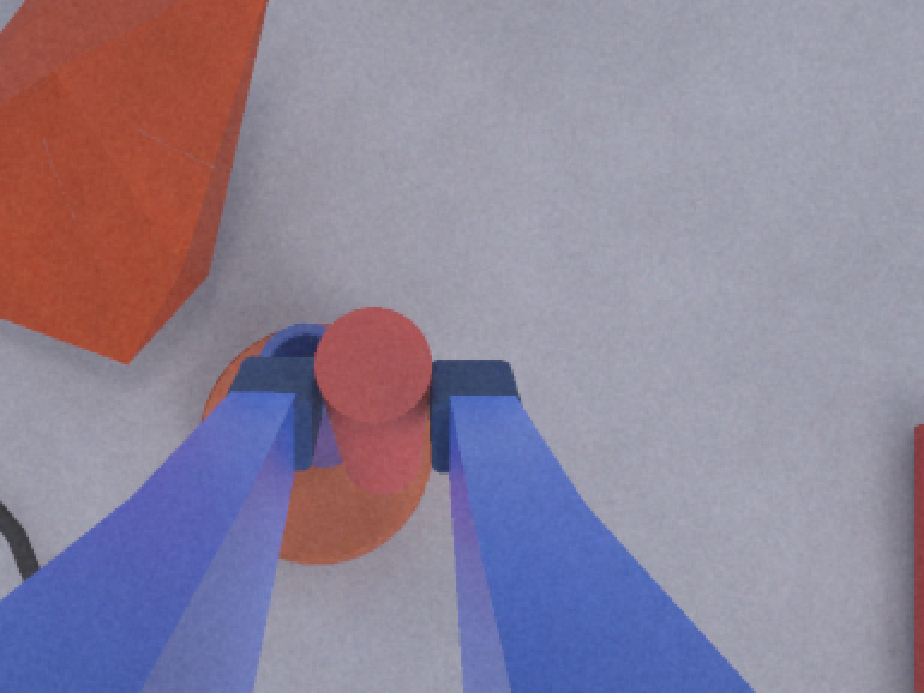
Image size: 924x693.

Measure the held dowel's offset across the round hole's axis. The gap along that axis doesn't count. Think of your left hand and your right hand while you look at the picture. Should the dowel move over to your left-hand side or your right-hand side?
It should move over to the left-hand side.
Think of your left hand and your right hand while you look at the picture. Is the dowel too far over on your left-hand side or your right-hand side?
It's too far over on the right-hand side.
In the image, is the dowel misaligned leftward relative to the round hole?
No
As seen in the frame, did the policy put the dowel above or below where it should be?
Below
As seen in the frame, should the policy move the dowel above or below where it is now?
Above
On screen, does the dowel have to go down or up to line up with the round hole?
Up
